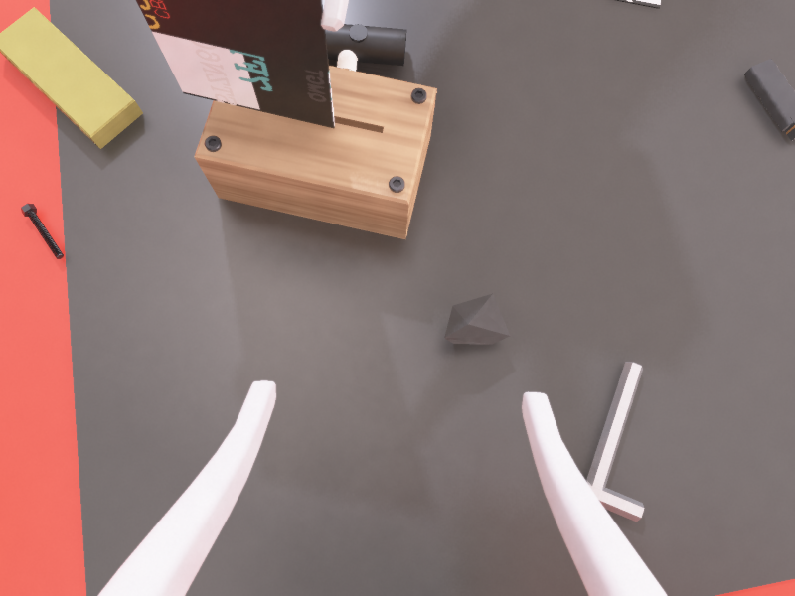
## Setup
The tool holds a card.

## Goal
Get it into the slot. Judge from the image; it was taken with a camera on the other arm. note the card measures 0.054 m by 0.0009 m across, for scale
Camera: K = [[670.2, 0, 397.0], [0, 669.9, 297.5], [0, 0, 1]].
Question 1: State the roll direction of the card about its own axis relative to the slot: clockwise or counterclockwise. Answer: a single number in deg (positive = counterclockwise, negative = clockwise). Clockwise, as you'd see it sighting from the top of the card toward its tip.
0

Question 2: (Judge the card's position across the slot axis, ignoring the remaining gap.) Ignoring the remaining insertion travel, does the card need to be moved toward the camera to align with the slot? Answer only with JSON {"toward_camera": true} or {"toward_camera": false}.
{"toward_camera": true}

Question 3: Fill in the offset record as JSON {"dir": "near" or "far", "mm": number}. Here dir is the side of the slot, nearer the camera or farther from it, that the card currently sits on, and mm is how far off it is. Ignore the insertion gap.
{"dir": "far", "mm": 4.8}

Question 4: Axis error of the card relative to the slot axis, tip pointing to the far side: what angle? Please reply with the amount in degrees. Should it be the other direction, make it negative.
+2

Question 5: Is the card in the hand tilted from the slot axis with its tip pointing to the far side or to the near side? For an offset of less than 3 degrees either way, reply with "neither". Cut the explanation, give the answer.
neither

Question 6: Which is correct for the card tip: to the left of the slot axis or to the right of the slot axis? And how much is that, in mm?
15.3 mm left

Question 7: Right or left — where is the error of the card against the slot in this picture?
Left
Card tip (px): [259, 110]
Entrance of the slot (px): [305, 113]
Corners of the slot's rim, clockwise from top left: [230, 93], [383, 126], [382, 133], [227, 99]
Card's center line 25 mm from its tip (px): [246, 70]
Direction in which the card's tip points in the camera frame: [-0.04, 0.23, 0.97]
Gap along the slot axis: 1.0 mm
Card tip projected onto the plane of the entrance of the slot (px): [259, 111]
